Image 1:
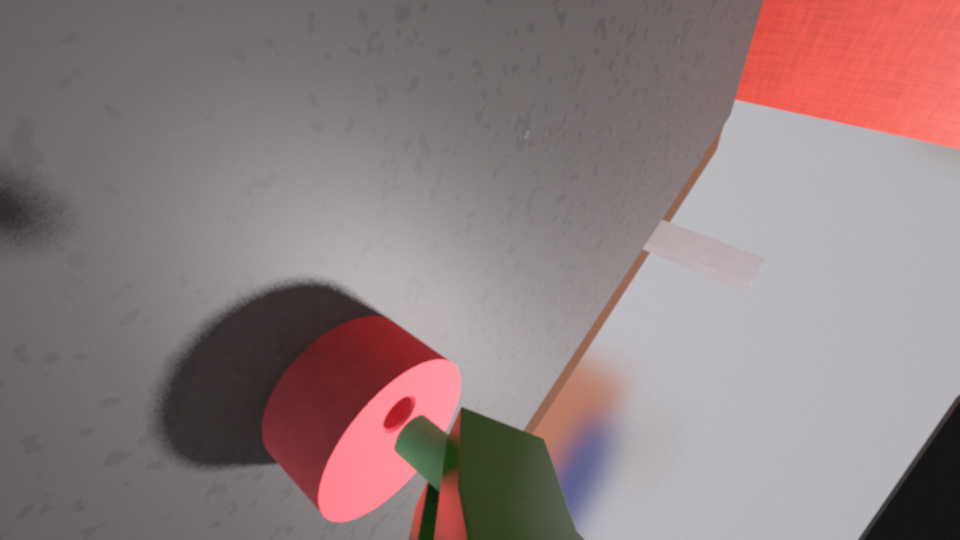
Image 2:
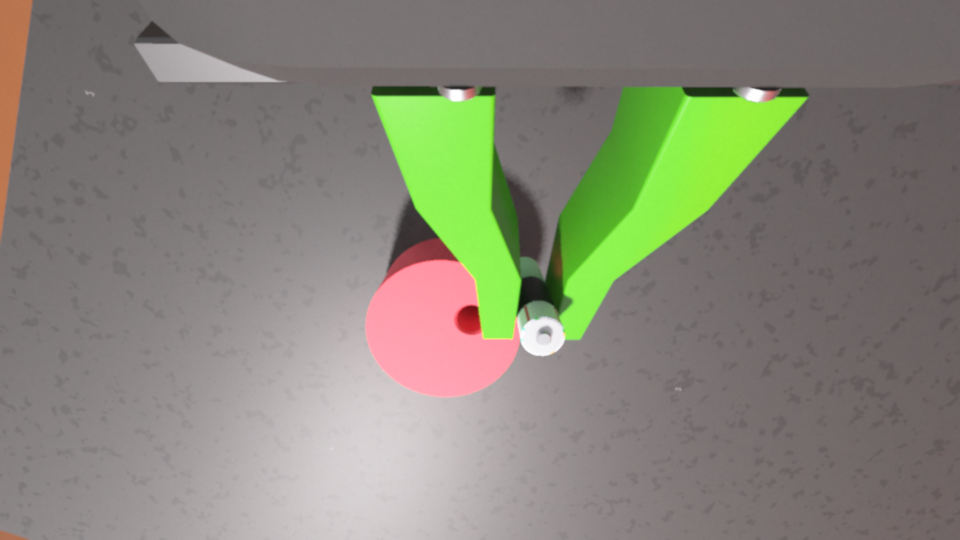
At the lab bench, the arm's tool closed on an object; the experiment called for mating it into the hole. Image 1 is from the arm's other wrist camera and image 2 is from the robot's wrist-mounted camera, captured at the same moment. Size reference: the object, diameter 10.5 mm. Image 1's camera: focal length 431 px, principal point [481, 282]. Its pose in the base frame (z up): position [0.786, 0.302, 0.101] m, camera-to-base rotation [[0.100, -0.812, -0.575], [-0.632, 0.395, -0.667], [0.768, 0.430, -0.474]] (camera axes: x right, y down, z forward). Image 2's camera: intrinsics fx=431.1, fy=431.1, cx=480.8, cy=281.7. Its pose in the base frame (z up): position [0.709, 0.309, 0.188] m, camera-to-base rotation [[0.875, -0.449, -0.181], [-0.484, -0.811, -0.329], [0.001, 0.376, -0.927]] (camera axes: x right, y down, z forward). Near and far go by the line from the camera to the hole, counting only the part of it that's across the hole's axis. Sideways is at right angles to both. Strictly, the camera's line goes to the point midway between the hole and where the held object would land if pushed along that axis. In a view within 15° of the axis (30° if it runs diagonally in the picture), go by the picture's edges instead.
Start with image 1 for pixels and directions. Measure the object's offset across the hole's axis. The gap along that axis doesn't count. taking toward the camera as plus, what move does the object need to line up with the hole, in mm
-34.4 mm
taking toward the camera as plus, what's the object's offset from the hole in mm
+34.4 mm
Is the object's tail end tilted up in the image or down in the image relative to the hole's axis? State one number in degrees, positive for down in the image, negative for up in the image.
-1
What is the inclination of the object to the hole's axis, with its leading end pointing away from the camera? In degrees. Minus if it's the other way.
+1
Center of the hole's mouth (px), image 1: [399, 414]
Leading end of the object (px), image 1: [409, 433]
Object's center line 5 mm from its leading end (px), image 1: [424, 445]
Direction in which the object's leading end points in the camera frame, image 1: [-0.77, -0.42, 0.48]
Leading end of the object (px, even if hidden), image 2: [523, 271]
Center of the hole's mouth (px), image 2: [471, 319]
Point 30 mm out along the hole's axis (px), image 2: [469, 359]
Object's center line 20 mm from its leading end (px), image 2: [531, 296]
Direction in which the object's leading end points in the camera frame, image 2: [-0.01, -0.37, 0.93]
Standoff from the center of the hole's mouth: 23.0 mm
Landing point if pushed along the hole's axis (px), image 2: [518, 250]
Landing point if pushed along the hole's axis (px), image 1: [349, 380]
